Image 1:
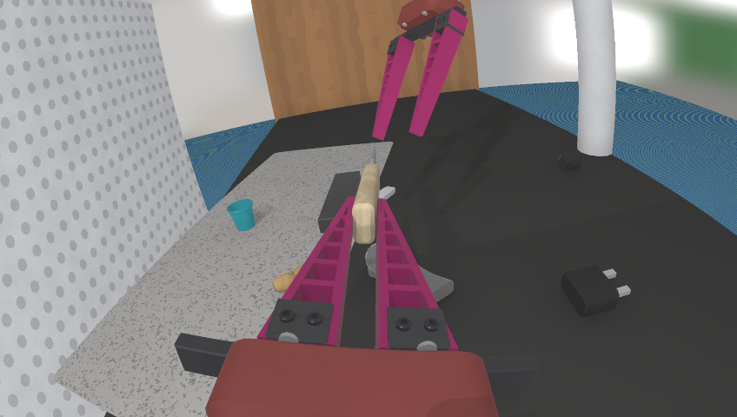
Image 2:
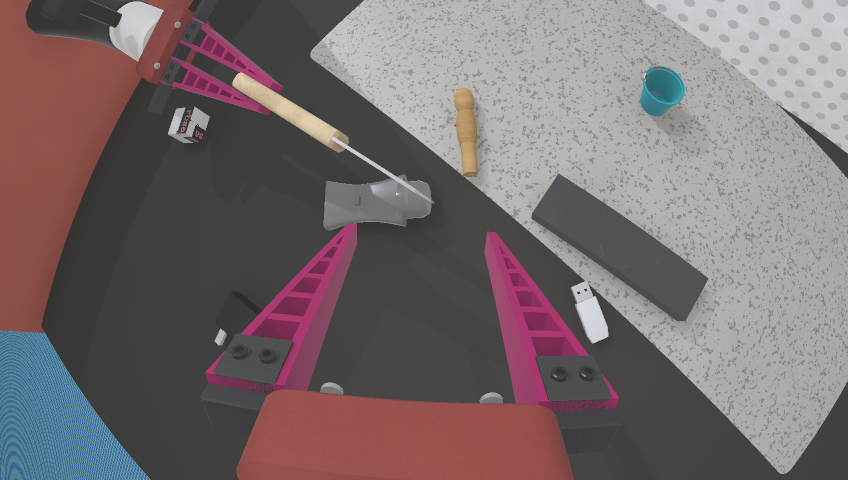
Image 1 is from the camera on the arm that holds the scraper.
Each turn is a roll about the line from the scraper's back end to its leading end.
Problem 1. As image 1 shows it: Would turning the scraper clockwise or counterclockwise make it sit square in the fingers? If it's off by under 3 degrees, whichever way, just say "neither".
clockwise

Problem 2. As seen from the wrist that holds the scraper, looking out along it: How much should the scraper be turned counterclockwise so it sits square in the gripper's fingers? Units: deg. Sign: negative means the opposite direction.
-5

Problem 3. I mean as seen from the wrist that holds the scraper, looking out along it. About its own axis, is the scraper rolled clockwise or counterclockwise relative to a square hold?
counterclockwise
